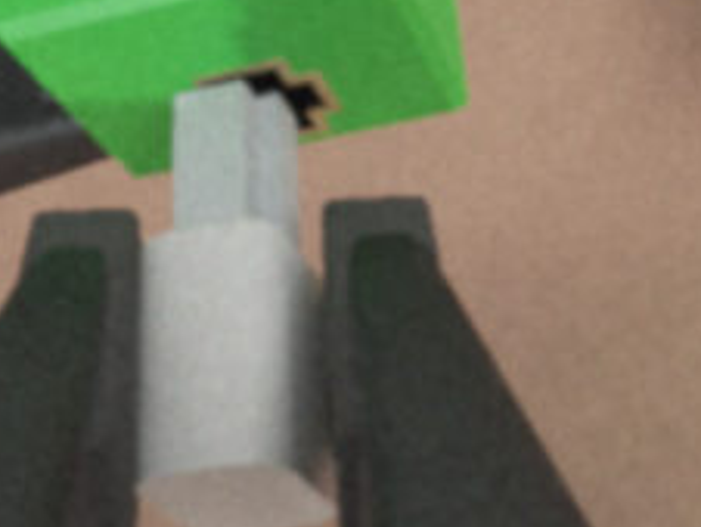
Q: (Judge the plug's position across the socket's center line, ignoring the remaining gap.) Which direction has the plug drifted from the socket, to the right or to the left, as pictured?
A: It has drifted to the left.
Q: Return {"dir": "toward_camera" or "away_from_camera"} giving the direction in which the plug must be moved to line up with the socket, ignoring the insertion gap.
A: {"dir": "toward_camera"}
